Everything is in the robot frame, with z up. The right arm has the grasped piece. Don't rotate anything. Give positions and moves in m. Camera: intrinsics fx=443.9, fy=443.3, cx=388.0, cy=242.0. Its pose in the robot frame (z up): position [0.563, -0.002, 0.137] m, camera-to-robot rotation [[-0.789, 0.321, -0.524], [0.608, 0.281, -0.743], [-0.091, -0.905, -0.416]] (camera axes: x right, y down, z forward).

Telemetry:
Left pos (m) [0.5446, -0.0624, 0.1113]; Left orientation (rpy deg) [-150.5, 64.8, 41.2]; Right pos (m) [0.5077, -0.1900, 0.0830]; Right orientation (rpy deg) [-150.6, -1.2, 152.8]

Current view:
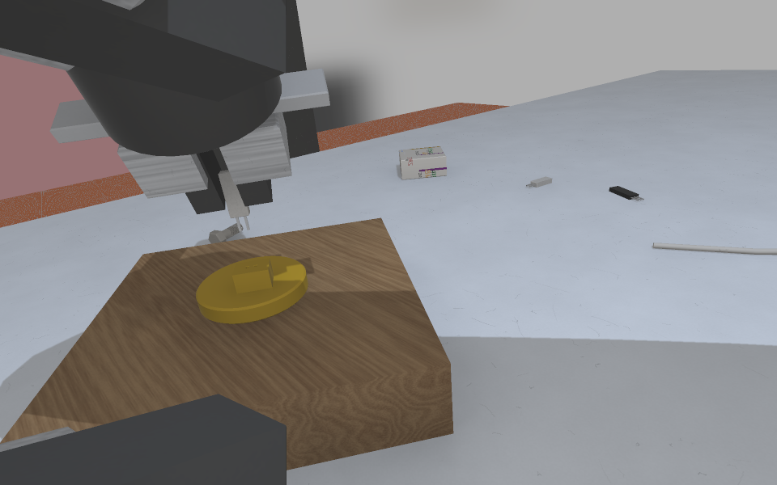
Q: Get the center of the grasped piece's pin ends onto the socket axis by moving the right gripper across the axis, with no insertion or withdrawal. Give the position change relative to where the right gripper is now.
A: [0.0023, 0.0051, 0.0000]
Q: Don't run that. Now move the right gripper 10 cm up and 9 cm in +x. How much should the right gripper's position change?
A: [0.0900, 0.0000, 0.1000]
